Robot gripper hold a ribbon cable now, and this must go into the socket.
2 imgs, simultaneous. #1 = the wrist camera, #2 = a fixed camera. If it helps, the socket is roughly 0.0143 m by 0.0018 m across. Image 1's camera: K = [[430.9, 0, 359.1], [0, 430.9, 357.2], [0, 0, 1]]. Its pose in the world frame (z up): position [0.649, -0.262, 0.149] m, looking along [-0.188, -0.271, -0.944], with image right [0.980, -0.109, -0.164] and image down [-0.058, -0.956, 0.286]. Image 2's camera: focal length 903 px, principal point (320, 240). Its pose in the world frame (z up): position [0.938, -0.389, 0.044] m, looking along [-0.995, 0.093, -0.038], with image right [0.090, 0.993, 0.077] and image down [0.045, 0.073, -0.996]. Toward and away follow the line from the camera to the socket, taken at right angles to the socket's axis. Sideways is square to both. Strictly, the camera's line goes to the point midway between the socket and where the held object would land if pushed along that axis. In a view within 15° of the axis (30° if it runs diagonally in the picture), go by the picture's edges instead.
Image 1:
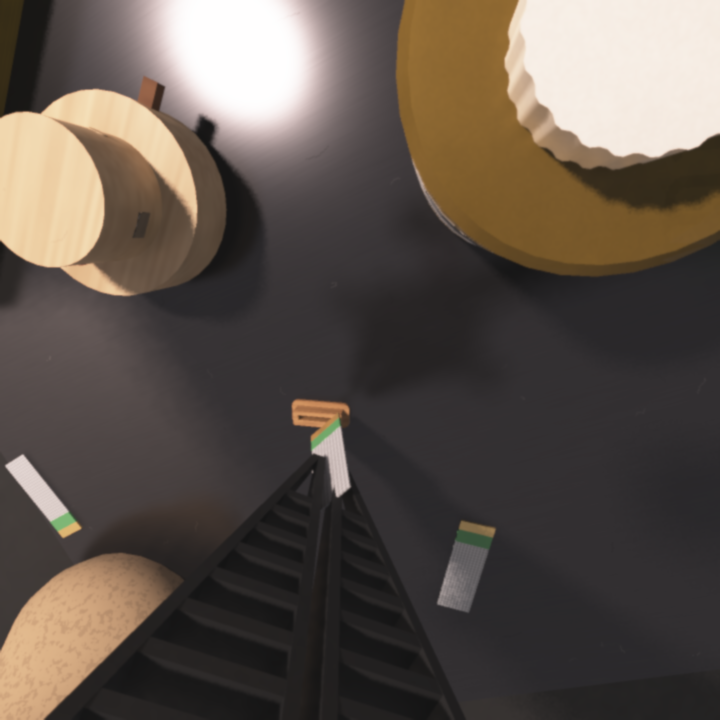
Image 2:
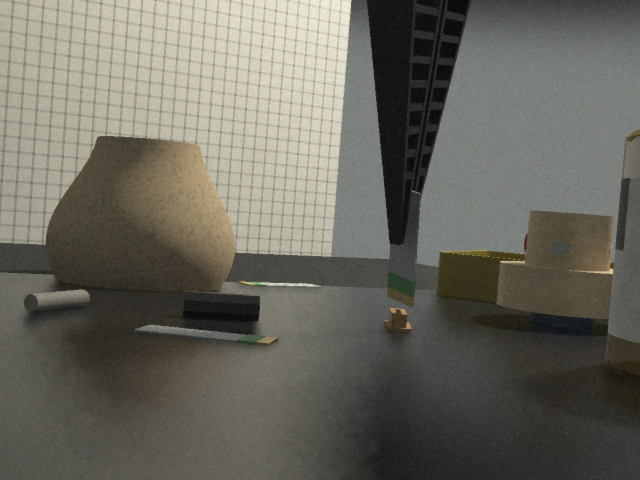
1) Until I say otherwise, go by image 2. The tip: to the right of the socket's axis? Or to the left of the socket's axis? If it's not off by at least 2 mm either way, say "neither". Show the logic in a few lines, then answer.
Tip at (400, 301), socket at (398, 311)
Gap along the axis ≈ 4.1 mm
Pushed straight in, it lands at (399, 312)
Its miss has a component of 0.9 px to the right
Scale that way ≈ 2.67 px/mm
Offset = 0.9 / 2.67 = 0.3 mm
Final answer: neither
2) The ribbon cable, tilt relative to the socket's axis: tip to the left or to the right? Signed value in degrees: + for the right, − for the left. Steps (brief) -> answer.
Tip at (400, 301)
20 mm back along its center line: (403, 251)
If it were straight, that would be at (404, 248)
The difference has a component of 0.9 px to the left
At about 2.71 px/mm, that's 0.9 / 2.71 = 0.3 mm
Its tail end leans asin(0.3 / 20) = 1° that way, so its tip points to the right
Final answer: 1
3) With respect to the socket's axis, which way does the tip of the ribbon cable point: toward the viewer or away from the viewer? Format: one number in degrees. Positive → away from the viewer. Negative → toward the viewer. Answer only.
16
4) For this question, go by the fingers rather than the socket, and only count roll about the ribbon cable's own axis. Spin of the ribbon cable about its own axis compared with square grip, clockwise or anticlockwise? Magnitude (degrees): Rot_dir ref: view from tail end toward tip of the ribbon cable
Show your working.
Across its tip, its midline runs from (387, 296) to (412, 307)
Square in the fingers, that would run from (383, 298) to (417, 305)
So it's rolled about 24° clockwise
Final answer: Clockwise, 24°
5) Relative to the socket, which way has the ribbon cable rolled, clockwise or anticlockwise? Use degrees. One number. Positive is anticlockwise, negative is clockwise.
43
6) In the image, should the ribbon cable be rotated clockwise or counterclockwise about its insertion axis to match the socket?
clockwise
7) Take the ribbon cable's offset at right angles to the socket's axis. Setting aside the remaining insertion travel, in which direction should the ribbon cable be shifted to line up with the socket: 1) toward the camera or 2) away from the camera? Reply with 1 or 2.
2
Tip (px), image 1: (325, 425)
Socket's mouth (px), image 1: (317, 419)
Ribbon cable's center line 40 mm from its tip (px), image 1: (331, 493)
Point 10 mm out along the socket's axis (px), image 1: (309, 431)
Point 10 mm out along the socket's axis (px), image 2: (400, 284)
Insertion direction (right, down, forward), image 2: [-0.08, 1.00, 0.04]
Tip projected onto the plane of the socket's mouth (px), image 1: (327, 420)
